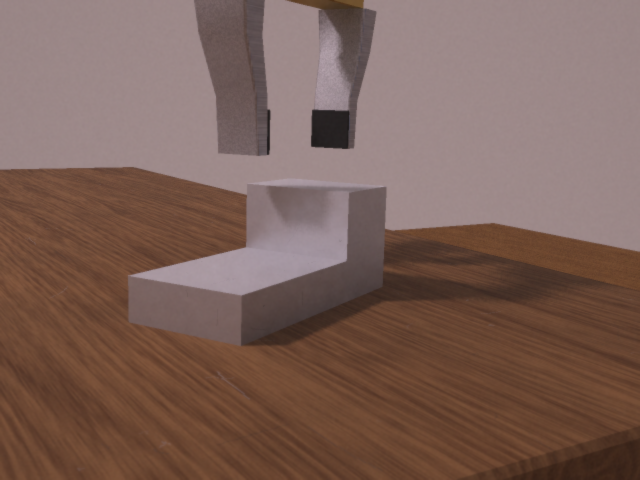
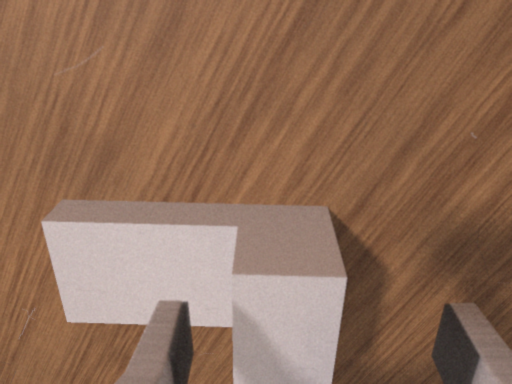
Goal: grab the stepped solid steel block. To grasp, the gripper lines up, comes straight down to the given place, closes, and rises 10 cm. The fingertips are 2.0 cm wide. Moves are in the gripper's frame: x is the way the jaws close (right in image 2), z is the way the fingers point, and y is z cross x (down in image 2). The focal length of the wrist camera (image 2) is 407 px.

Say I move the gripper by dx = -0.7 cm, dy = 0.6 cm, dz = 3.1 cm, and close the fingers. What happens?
It's held firmly, and lifts cleanly.

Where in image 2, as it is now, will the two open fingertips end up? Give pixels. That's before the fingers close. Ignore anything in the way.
(188, 275) and (382, 277)

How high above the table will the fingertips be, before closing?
2.8 cm
